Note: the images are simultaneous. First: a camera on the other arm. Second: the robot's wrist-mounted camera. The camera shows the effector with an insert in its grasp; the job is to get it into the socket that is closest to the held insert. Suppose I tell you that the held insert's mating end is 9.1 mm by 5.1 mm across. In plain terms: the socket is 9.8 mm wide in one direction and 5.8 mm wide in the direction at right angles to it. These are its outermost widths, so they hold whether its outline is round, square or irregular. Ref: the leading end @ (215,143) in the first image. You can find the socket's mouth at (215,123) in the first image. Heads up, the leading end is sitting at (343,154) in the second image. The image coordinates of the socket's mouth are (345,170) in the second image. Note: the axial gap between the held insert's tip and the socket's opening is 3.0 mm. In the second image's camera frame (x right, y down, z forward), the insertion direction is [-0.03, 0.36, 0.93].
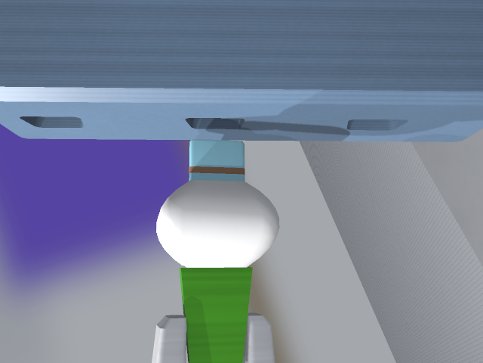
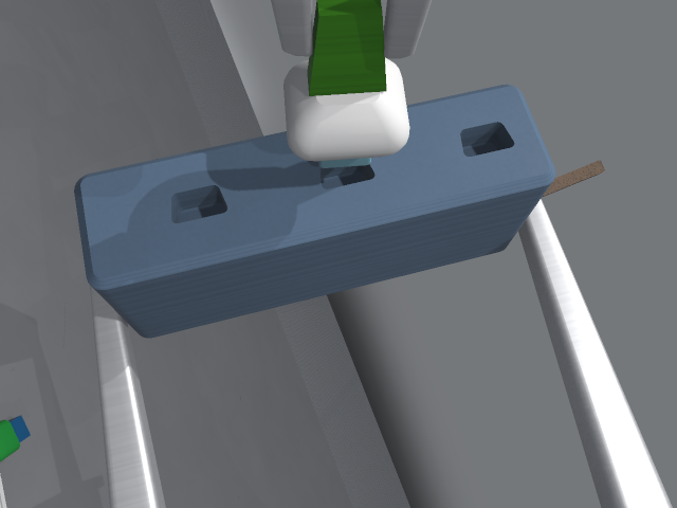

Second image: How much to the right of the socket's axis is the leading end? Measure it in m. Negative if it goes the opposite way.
0.000
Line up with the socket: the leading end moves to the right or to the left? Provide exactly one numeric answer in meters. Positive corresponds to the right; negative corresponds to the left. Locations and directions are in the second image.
0.000
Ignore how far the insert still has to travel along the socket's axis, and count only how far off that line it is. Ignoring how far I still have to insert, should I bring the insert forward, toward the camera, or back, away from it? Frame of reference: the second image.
I should bring it forward.
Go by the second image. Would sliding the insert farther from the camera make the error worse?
Yes
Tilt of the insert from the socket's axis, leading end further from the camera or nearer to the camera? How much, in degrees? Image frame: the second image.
1° nearer
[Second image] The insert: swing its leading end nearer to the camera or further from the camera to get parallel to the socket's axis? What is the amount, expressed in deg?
1° further
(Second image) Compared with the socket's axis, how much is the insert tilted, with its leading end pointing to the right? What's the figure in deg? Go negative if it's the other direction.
1
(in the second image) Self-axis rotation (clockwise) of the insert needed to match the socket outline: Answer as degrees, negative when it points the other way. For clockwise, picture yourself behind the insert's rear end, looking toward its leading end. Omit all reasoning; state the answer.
-10
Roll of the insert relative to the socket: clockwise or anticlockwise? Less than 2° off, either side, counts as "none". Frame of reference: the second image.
clockwise
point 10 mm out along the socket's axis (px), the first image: (214,182)
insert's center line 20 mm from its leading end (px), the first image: (215,263)
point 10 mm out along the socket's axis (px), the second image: (347,141)
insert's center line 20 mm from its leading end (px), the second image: (346,84)
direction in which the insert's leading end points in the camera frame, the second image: [-0.01, 0.39, 0.92]
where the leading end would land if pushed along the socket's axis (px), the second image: (343,163)
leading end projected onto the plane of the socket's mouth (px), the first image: (215,126)
